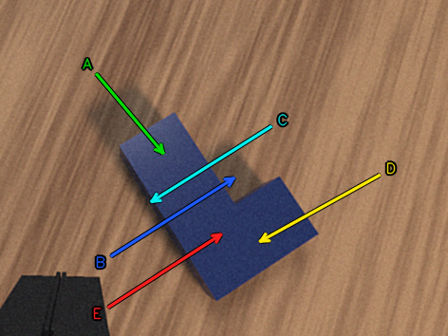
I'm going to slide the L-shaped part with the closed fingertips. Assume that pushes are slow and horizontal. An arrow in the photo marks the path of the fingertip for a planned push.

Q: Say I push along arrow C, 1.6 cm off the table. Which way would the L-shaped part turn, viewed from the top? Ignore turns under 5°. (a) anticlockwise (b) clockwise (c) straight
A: a
